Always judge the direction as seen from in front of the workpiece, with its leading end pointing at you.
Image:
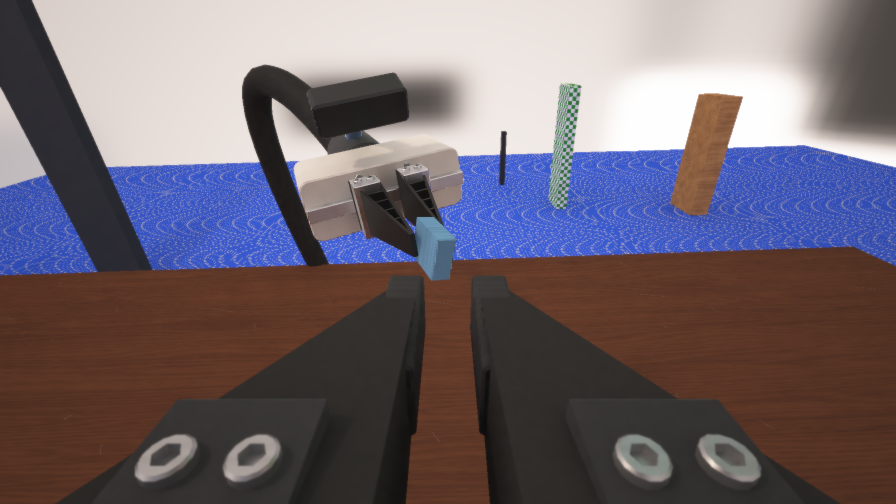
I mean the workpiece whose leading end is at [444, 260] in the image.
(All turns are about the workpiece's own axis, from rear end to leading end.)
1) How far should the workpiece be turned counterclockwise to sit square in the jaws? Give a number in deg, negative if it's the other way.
17
